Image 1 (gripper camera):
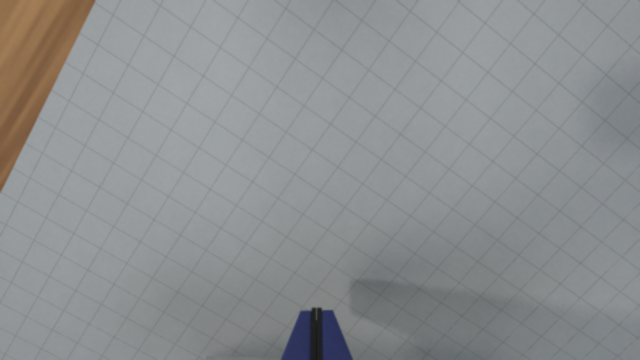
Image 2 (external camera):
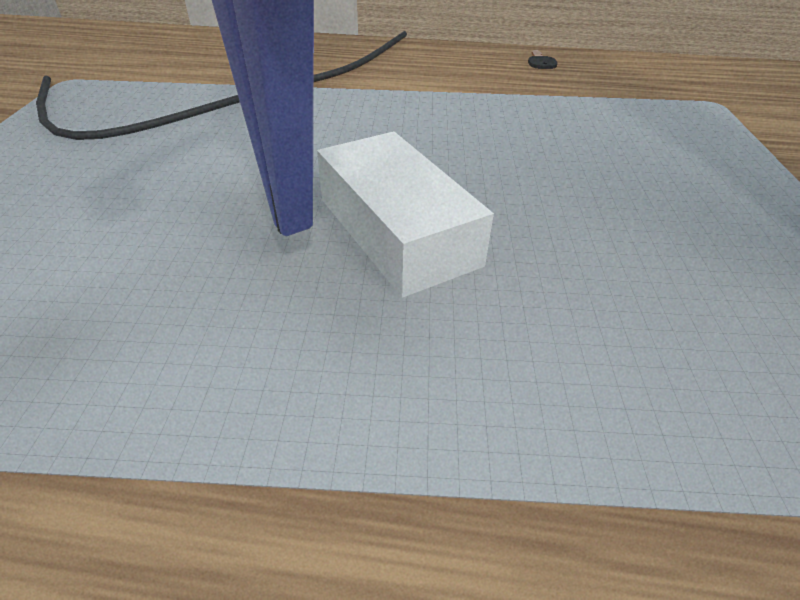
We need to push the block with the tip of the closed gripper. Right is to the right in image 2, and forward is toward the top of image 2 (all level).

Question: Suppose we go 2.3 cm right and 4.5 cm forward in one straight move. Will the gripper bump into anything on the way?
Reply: Yes
